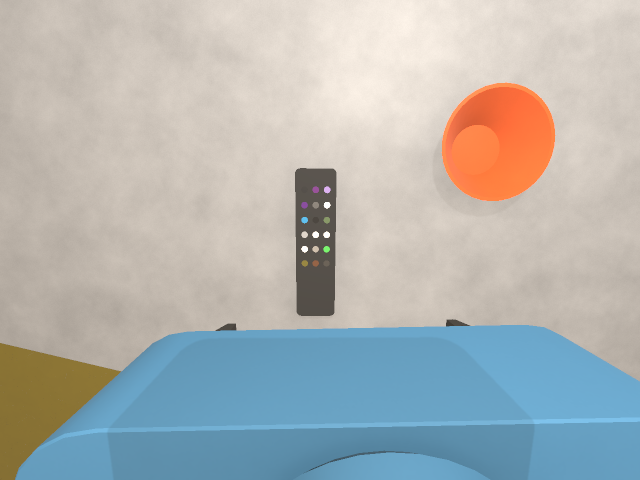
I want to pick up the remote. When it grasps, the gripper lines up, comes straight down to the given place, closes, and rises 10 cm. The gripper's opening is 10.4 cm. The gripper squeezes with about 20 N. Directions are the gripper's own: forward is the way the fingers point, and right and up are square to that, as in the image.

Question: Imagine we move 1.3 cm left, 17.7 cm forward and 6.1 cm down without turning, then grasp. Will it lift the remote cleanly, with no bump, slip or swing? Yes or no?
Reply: Yes
